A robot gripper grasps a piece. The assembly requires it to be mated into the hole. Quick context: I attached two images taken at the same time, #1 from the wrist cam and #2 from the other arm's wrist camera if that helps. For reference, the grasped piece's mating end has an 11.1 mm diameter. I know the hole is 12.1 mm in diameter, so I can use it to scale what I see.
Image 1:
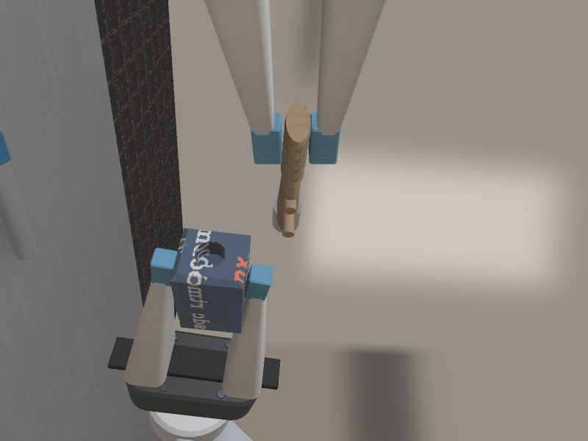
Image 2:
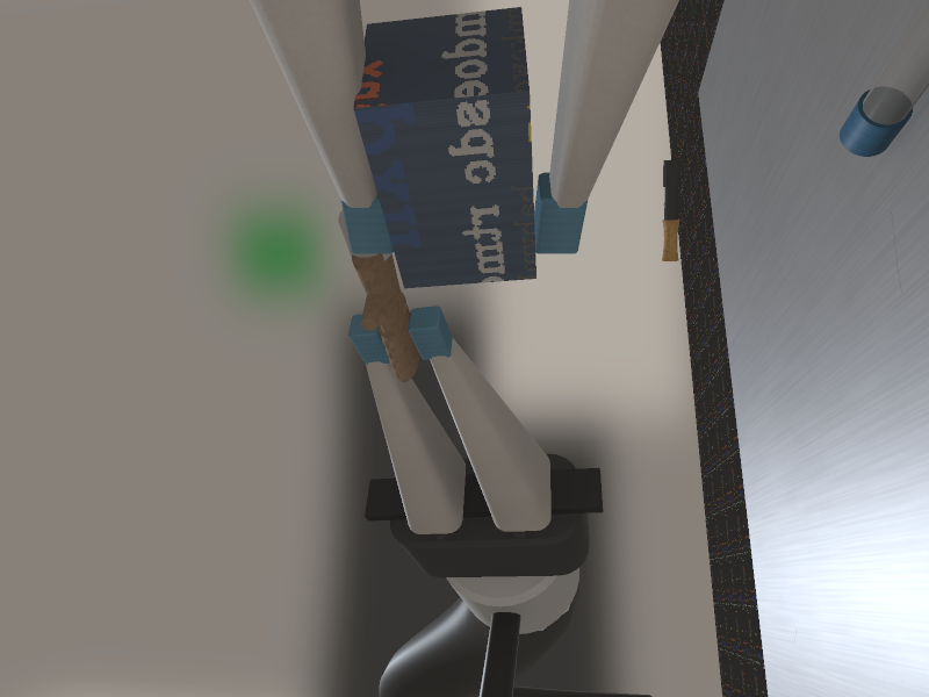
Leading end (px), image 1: (285, 222)
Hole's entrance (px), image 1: (210, 254)
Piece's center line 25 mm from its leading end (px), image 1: (290, 185)
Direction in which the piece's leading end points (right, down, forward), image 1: [-0.09, 0.54, 0.84]
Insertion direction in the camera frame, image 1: [-0.12, 0.60, 0.79]
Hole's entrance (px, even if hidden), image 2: (473, 247)
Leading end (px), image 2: (359, 213)
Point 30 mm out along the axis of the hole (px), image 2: (485, 329)
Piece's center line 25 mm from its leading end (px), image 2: (383, 286)
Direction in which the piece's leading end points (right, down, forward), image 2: [-0.14, -0.64, -0.76]
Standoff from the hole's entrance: 3.1 mm
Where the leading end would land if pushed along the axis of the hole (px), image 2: (356, 204)
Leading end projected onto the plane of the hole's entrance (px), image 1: (284, 227)
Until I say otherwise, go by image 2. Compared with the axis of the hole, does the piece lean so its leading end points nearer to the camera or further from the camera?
Further
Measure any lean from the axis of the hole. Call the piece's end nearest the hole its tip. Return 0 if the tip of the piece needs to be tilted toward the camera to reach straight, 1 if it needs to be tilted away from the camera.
0
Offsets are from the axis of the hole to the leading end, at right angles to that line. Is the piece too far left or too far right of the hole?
left
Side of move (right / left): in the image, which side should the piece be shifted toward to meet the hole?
Right
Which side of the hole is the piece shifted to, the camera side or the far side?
The far side, 22.9 mm.
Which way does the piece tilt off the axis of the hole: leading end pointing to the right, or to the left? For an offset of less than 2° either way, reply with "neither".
neither
